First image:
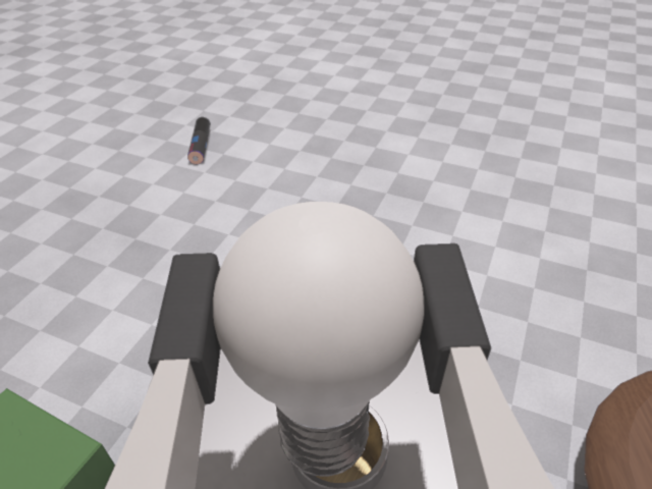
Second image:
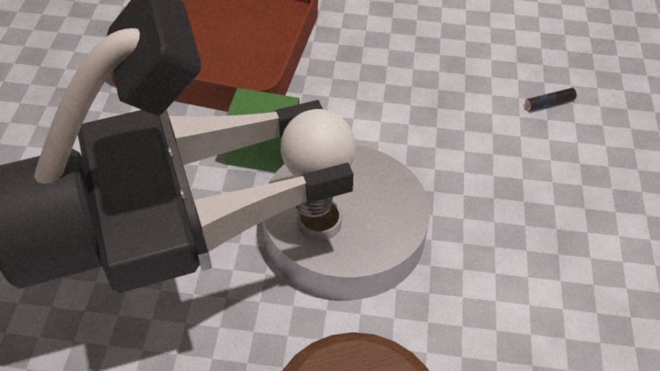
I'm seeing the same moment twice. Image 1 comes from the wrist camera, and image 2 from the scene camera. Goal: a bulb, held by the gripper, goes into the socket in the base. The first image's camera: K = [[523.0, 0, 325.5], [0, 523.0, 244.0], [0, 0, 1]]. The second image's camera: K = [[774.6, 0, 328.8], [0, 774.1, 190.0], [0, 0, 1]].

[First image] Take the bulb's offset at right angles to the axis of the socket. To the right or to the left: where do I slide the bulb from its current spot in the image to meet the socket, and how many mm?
To the right, 5 mm
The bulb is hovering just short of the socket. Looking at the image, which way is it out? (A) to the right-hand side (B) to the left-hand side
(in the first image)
B
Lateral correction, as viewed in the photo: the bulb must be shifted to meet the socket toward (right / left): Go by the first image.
Right
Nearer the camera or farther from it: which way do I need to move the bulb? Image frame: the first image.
Farther from it.
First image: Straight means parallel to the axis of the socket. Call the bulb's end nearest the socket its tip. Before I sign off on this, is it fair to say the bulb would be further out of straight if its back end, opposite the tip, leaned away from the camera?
Yes
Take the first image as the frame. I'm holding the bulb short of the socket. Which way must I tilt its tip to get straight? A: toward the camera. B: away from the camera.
B
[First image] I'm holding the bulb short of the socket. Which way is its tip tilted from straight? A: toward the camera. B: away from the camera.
A
